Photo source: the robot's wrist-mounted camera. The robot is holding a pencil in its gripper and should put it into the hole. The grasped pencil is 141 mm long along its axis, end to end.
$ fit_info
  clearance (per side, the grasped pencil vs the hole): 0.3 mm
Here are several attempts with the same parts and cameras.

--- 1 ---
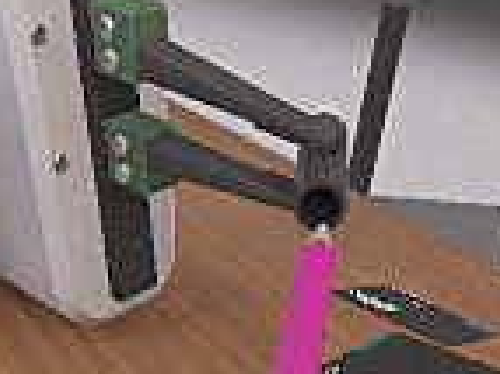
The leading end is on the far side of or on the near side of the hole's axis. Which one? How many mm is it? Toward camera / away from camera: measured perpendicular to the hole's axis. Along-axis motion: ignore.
near side, 2.0 mm

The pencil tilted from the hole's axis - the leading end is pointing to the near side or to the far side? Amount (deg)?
far side, 1 degree

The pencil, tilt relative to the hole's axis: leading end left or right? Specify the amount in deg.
right, 3 degrees
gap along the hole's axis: 13.3 mm

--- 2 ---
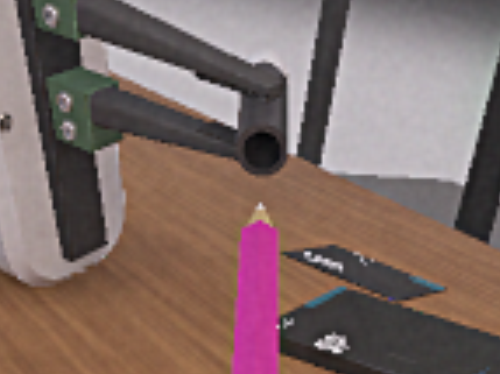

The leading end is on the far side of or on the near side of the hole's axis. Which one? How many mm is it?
0.0 mm

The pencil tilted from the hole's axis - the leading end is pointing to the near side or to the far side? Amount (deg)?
0 degrees

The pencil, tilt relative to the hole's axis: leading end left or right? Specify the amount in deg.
0 degrees
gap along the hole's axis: 27.2 mm
